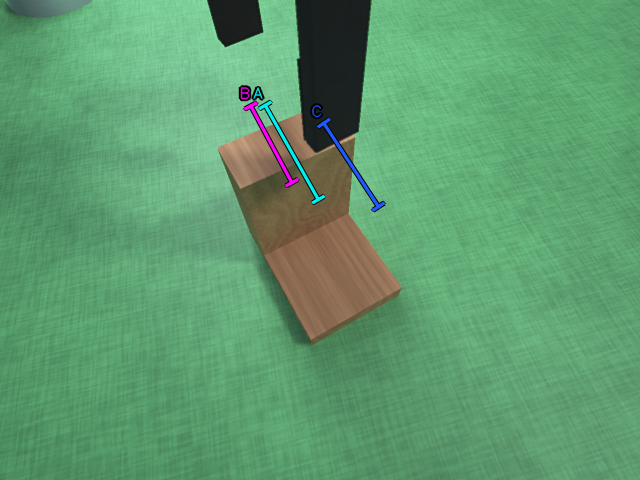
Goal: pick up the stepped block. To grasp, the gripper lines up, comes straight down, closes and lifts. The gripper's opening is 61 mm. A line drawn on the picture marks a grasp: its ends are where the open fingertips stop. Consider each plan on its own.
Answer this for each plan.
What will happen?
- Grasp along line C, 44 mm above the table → It's held firmly, and lifts cleanly.
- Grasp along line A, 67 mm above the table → It's held firmly, and lifts cleanly.
